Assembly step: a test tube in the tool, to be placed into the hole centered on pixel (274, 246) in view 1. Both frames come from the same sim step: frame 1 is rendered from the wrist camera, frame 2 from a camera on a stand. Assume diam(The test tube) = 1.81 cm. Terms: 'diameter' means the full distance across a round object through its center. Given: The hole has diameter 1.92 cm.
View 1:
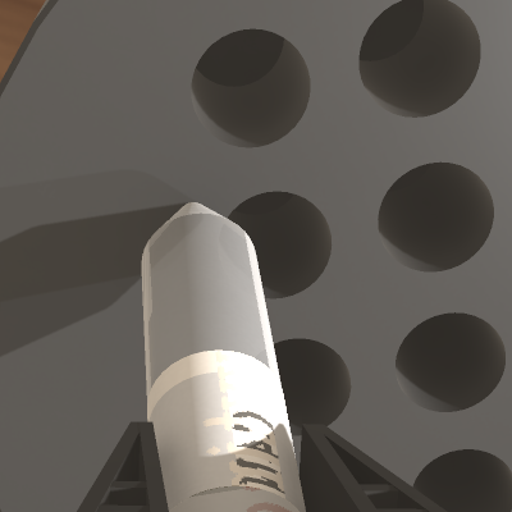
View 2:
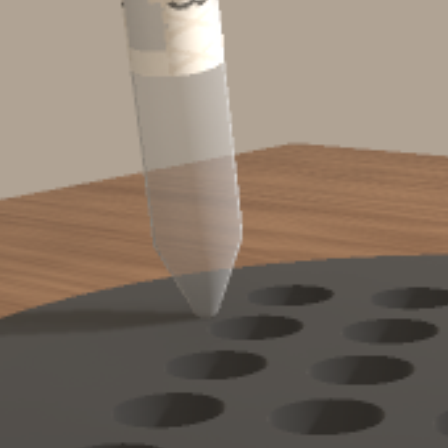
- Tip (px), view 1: (193, 214)
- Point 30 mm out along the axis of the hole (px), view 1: (291, 312)
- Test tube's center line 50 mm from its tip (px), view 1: (213, 392)
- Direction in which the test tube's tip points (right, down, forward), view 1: [-0.01, -0.57, 0.82]
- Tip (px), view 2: (206, 312)
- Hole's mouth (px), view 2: (255, 327)
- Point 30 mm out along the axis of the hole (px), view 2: (248, 177)
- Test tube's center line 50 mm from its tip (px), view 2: (178, 77)
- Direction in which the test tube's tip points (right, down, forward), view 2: [0.09, 0.91, 0.41]
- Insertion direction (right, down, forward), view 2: [0.04, 0.97, 0.23]
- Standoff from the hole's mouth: 1 mm
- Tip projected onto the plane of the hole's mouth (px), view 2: (207, 315)
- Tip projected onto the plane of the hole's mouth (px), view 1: (193, 213)
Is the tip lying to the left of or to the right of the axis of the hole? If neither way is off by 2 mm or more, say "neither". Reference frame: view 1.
Left
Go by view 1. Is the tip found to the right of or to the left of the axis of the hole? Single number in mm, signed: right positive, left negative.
-13
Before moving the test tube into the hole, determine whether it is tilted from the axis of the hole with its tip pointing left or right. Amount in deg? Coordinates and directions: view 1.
0 deg
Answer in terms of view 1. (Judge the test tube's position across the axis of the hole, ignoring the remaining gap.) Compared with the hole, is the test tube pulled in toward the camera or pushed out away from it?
Pulled in
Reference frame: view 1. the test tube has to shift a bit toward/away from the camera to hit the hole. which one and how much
away, 8 mm
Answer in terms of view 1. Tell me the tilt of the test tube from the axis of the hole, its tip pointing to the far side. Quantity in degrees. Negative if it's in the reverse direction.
-11
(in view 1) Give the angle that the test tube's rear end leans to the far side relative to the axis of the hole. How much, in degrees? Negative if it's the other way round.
11
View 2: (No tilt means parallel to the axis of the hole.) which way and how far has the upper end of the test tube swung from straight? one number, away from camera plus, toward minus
-11°
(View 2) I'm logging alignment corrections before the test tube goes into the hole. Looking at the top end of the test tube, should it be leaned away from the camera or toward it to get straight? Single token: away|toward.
away
